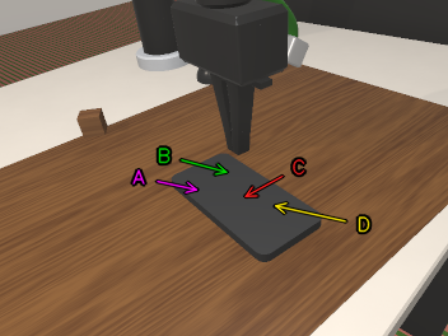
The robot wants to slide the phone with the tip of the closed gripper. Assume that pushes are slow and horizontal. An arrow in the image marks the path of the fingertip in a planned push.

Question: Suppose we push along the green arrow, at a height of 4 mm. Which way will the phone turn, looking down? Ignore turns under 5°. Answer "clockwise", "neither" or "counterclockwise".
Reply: clockwise
